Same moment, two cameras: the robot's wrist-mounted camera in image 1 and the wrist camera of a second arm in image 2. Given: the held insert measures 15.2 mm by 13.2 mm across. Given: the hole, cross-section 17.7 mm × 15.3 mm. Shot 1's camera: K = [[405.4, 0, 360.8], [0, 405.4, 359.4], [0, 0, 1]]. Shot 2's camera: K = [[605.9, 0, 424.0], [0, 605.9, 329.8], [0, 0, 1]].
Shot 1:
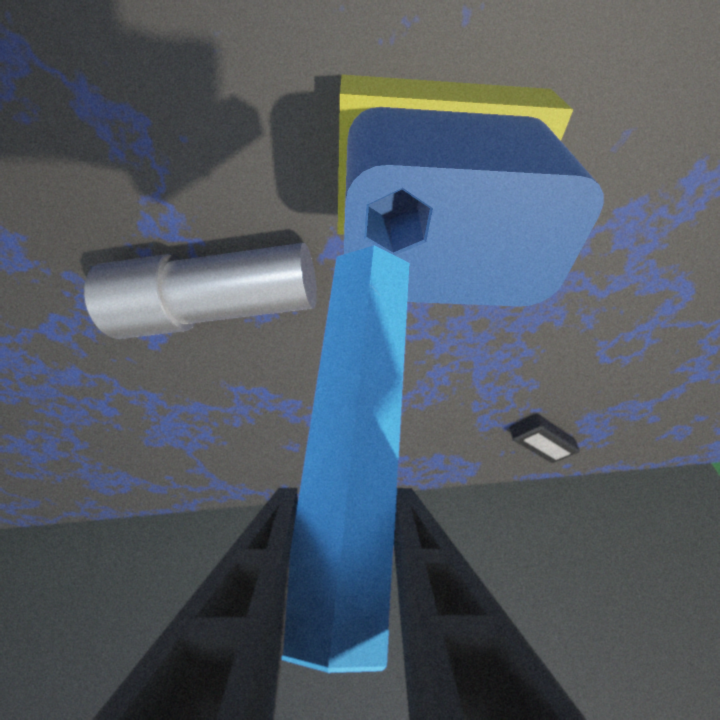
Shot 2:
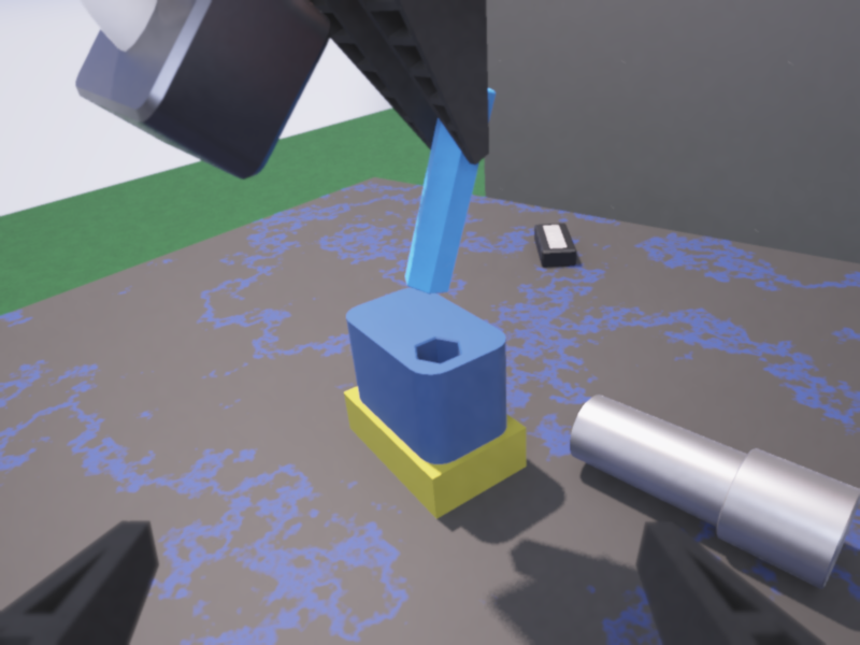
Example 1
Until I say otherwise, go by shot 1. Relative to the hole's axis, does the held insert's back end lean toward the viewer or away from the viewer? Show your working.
If it were straight, the held insert would be seen about 36° from end-on
It's seen about 52° from end-on
Its back end leans 52 - 36 = 16° away from the viewer, so its tip points toward the viewer
Final answer: away
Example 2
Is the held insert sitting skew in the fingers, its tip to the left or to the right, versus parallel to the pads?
right
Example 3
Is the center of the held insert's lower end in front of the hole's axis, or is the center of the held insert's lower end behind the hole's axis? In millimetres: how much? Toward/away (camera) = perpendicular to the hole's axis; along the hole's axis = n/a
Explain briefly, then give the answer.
Shot 1: tip at [372, 271], hole at [397, 224]
Shot 2: tip at [426, 285], hole at [438, 349]
Let g be the gap along the axis, d the offset away from shot 1's camera, and s the offset to the right in shot 1
s ≈ -6.4 mm
In shot 1 it looks 7.5 mm out along the axis: 0.5 g + 0.86 d + 0.05 s = 7.5
In shot 2 it looks 20.7 mm out along the axis: 0.85 g + 0.36 d + 0.38 s = 20.7
Solving: g = 31.0 mm, d = -8.9 mm
Final answer: in front, 8.9 mm
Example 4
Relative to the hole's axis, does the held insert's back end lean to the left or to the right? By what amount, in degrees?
left, 8 deg
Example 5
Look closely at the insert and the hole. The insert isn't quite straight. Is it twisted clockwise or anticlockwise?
anticlockwise
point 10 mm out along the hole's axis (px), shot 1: [400, 246]
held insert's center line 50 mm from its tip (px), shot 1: [341, 565]
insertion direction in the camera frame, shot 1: [-0.01, -0.75, 0.67]
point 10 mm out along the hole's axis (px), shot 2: [436, 325]
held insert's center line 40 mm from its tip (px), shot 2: [454, 159]
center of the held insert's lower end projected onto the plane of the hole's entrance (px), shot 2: [433, 366]
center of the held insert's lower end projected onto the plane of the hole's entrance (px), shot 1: [368, 193]
